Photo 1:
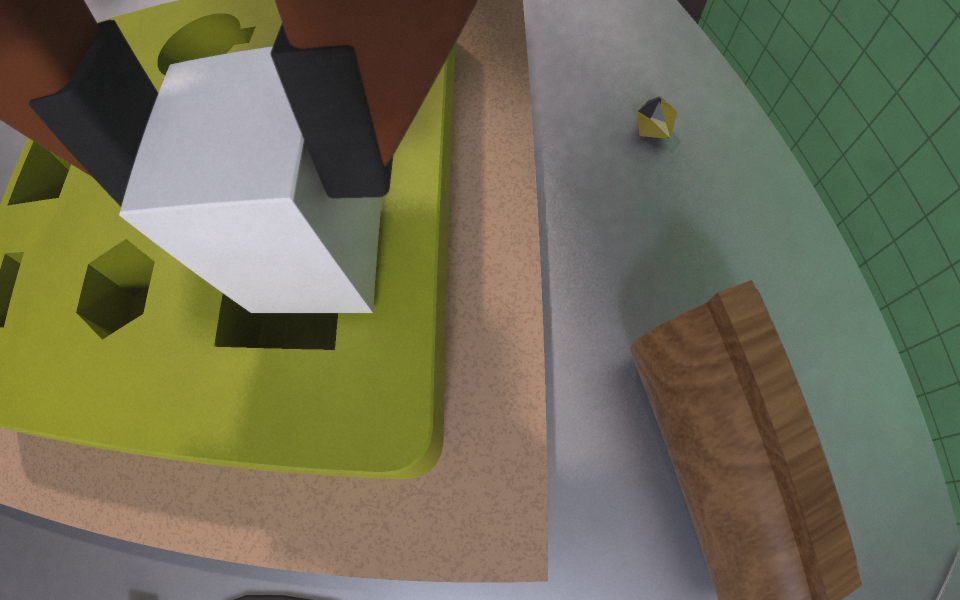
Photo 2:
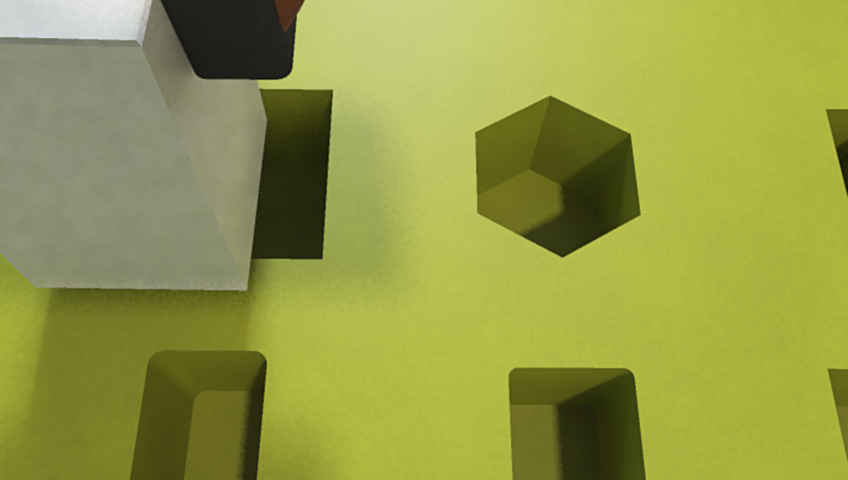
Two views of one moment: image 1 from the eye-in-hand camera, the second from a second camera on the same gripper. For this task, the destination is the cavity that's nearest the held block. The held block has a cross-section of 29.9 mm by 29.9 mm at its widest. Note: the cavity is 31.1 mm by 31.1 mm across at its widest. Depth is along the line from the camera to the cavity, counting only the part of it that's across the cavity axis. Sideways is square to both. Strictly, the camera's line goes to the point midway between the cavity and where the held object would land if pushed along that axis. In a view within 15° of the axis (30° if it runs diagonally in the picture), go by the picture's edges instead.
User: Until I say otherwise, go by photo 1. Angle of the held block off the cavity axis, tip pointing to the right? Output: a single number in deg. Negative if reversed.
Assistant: 3

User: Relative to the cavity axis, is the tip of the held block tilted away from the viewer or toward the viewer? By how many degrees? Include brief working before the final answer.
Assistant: Tip at (316, 252)
50 mm back along its center line: (225, 130)
If it were straight, that would be at (234, 116)
The difference has a component of 5.8 px toward the viewer
At about 4.09 px/mm, that's 5.8 / 4.09 = 1.4 mm
Its top leans asin(1.4 / 50) = 2° that way, so its tip points away from the viewer
Answer: 2° away

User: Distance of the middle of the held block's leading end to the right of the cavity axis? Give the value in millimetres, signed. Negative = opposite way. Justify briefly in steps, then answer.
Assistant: Tip at (316, 252), cavity at (279, 286)
Gap along the axis ≈ 3.2 mm
Pushed straight in, it lands at (320, 258)
Its miss has a component of 49.0 px to the right
Scale that way ≈ 4.12 px/mm
Offset = 49.0 / 4.12 = 11.9 mm
Answer: 11.9
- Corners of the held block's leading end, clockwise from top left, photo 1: (269, 199), (382, 194), (373, 313), (251, 313)
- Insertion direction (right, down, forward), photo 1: [0.00, 0.35, 0.93]
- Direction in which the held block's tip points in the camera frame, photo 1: [0.02, 0.30, 0.95]
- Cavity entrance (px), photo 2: (231, 169)
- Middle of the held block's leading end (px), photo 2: (159, 199)
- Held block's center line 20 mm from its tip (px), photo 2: (117, 122)
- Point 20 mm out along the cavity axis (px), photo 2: (200, 97)
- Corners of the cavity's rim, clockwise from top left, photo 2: (148, 87), (333, 89), (322, 259), (117, 257)
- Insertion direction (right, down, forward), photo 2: [-0.02, 0.41, 0.91]
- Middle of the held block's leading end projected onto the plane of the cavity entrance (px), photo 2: (165, 208)
